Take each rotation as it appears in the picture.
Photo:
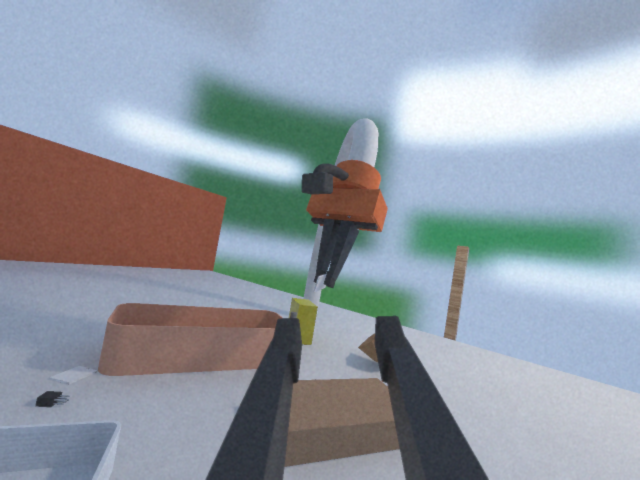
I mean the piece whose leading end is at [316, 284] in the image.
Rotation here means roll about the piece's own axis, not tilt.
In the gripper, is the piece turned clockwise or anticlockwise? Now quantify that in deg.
17 deg clockwise
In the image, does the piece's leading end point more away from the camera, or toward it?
toward
